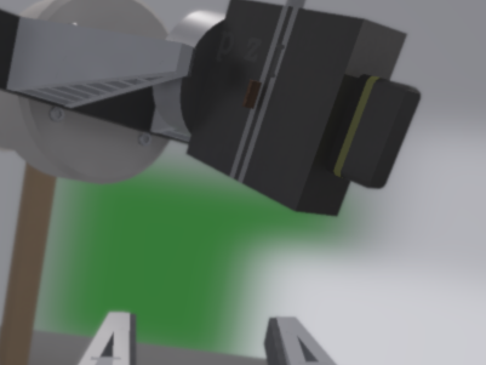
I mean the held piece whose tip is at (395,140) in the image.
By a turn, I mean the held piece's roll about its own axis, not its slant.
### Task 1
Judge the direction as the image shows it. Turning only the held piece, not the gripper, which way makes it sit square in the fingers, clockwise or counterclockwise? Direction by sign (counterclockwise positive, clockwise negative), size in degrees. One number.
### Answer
-5.2
